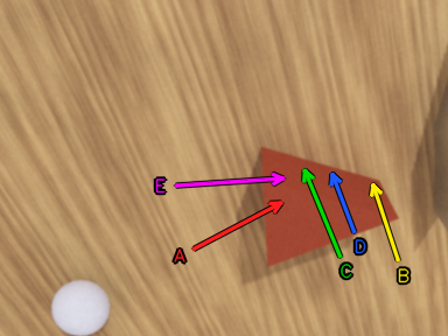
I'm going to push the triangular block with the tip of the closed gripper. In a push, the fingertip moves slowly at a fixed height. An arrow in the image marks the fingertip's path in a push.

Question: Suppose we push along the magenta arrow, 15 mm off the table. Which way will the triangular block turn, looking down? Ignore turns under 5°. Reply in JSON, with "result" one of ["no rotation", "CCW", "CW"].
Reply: {"result": "CW"}
